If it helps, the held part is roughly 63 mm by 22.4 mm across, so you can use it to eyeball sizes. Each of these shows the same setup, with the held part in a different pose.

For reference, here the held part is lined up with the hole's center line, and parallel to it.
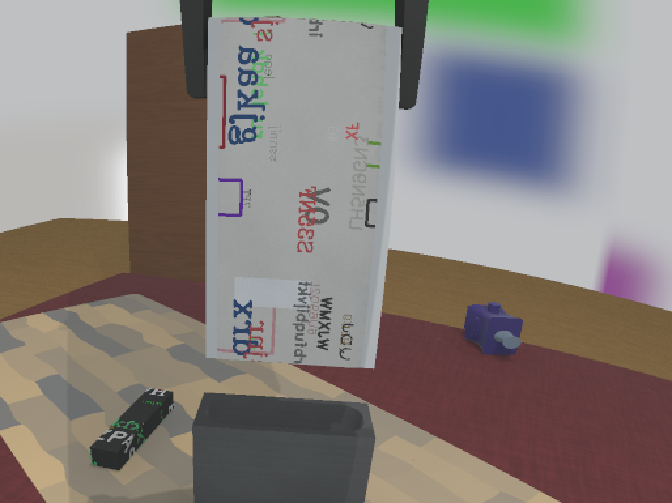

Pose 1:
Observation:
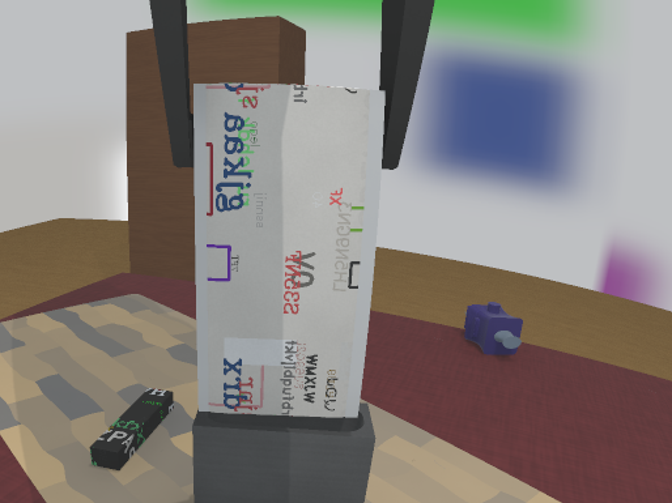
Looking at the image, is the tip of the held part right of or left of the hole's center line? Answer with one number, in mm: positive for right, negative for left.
-3.6
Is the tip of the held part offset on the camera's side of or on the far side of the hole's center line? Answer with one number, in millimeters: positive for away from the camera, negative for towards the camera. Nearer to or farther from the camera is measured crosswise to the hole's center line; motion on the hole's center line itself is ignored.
2.3
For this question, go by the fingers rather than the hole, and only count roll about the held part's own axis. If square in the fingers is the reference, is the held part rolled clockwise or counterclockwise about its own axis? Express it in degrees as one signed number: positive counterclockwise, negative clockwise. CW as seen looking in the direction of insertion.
-4.4
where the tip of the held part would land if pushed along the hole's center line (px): [276, 410]

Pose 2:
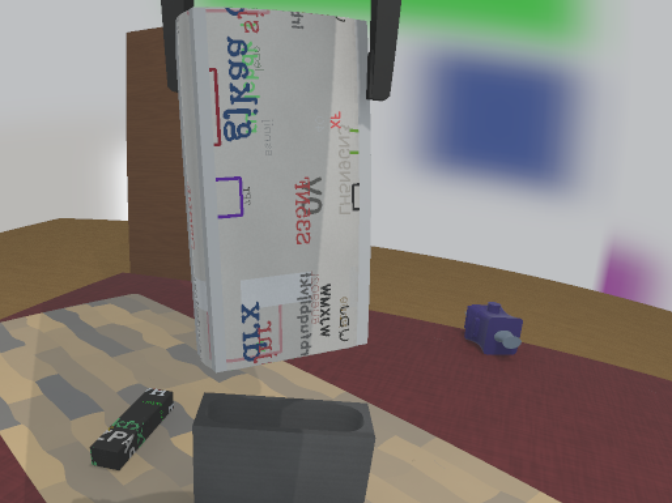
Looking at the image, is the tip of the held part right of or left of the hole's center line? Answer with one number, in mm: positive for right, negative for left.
-2.5
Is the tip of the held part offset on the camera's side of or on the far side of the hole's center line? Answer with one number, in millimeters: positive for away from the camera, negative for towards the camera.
-1.9
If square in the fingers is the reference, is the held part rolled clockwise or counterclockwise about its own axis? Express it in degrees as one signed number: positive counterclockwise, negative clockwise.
27.8
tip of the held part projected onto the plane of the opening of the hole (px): [278, 415]

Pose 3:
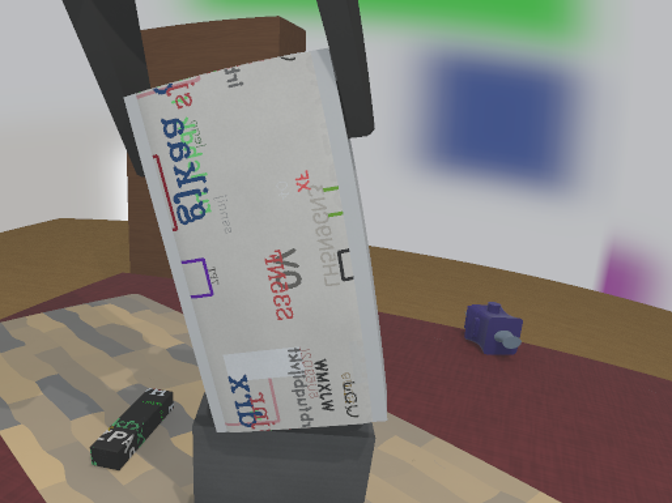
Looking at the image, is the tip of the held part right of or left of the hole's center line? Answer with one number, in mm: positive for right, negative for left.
6.3
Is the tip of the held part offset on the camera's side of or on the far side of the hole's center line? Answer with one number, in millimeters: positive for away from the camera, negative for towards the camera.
-15.7
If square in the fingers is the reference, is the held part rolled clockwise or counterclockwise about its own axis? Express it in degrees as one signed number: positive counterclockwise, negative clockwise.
9.0
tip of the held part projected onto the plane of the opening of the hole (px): [299, 434]

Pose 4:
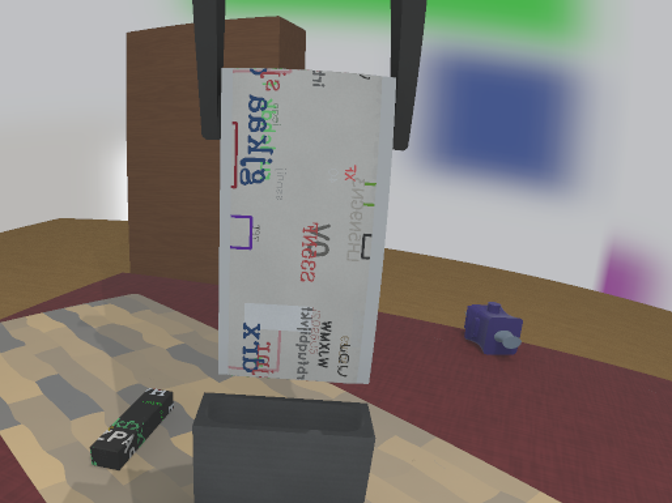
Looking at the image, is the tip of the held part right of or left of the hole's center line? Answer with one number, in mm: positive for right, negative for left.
1.8
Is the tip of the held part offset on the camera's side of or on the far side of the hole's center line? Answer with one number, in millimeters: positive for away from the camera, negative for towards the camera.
19.7
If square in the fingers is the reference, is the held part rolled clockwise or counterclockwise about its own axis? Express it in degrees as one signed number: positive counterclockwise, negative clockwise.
0.0
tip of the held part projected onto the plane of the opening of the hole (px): [290, 392]
